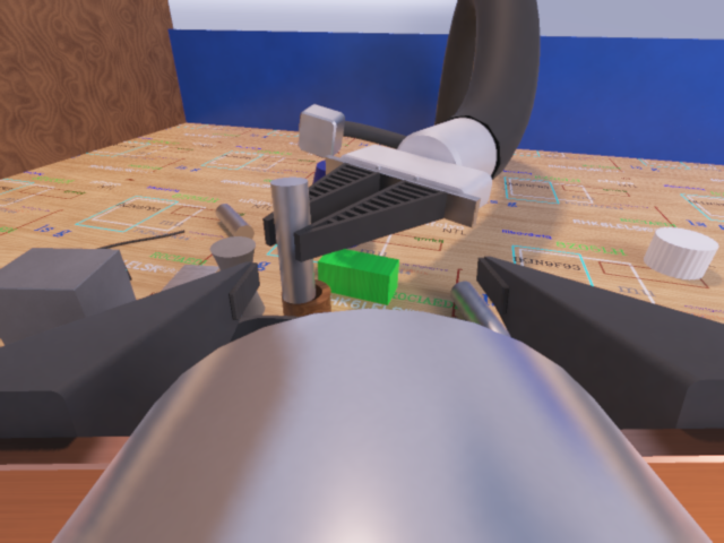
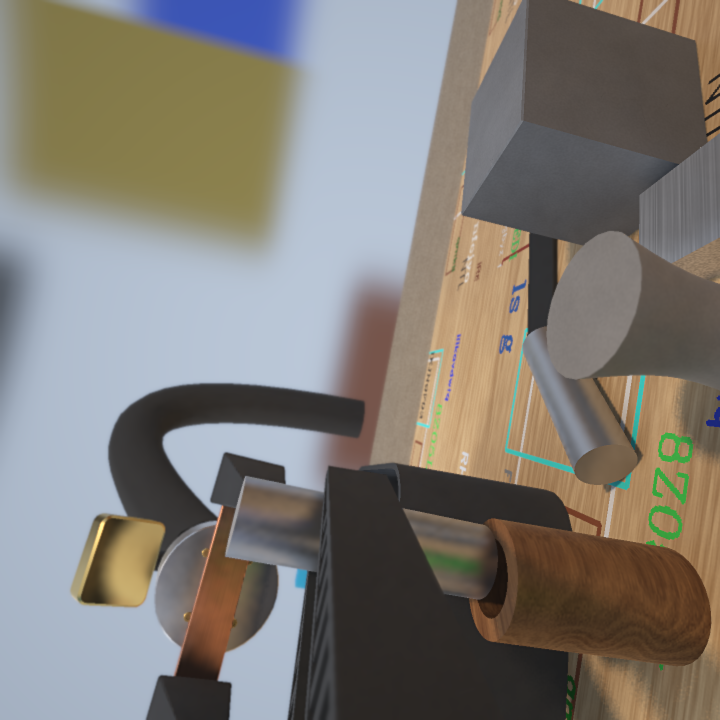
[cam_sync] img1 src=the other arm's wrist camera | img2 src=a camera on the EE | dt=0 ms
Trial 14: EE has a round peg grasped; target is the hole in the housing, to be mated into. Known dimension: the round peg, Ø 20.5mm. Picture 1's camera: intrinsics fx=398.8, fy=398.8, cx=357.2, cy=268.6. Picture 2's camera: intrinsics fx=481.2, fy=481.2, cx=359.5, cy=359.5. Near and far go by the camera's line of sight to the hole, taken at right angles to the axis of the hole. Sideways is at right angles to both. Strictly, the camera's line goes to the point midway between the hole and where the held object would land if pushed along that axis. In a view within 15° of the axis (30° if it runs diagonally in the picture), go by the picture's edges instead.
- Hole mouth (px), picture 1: (306, 291)
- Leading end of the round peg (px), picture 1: (299, 295)
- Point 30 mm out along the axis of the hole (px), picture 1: (303, 250)
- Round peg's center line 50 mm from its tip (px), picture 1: (292, 218)
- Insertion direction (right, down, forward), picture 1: [-0.01, 0.86, 0.52]
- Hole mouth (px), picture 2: (490, 576)
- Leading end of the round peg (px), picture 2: (478, 560)
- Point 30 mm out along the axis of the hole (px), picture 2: (386, 561)
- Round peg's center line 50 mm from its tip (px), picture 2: (313, 529)
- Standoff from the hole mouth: 1.2 mm
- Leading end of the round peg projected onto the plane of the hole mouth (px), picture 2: (482, 561)
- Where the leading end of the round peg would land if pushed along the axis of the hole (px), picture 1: (299, 296)
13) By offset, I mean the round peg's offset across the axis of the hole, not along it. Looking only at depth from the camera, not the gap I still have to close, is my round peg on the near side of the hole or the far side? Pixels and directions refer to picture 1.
It's on the near side.
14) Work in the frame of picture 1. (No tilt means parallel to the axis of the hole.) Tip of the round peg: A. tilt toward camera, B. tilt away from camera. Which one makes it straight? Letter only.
B
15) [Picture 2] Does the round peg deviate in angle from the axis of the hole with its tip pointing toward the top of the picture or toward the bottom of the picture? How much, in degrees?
Down, 2°
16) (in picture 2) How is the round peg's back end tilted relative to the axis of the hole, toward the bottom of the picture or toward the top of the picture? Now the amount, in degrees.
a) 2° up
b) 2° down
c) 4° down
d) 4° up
a
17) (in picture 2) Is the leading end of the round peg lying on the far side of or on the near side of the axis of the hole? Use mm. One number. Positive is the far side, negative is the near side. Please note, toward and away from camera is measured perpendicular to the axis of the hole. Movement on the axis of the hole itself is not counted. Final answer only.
5.5
